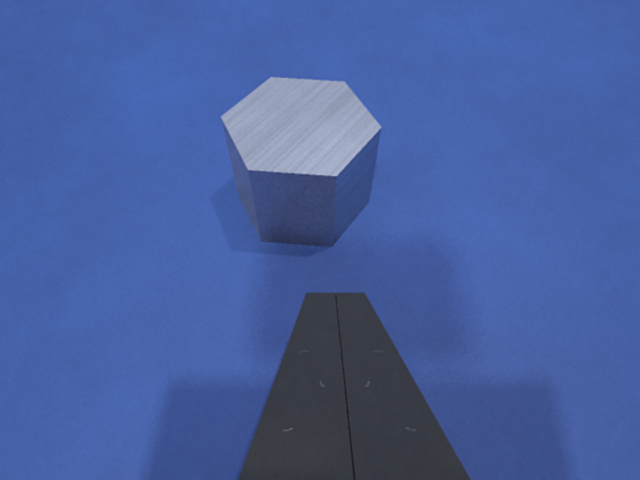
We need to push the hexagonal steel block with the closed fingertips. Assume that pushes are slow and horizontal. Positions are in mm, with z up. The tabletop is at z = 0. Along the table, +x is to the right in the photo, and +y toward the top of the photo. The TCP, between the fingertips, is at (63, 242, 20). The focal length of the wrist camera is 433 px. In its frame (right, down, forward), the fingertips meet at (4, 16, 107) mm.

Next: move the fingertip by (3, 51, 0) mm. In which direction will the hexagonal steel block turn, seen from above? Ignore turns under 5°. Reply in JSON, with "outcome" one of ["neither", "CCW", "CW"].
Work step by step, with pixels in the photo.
The push goes from (335, 302) to (339, 155).
In the photo, it goes mostly up.
The center of mass is at (301, 163). Projected to the push's height, it's at (301, 156).
The push's line passes right of the center of mass.
Pushing up, right of the center of mass, turns it counterclockwise.
Answer: {"outcome": "CCW"}
